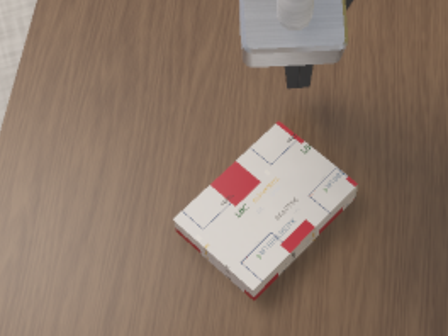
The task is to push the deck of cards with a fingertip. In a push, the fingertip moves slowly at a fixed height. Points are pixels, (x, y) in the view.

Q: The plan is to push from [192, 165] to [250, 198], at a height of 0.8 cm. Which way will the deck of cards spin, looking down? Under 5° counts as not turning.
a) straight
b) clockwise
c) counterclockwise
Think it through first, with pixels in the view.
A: In the view, it goes mostly right.
The center of mass is at [266, 207].
The push's line passes through the center of mass.
Pushing right, through the center of mass, slides it with almost no turn.
Answer: a
